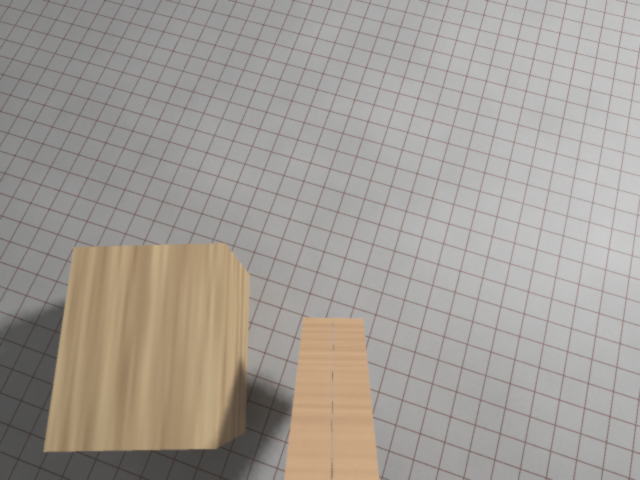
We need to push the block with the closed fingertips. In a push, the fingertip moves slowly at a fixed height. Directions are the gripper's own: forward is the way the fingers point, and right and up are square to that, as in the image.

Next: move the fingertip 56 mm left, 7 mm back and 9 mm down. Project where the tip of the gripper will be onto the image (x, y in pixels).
(141, 379)

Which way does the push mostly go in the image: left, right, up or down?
left

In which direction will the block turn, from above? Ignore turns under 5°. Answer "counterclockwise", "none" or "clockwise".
clockwise
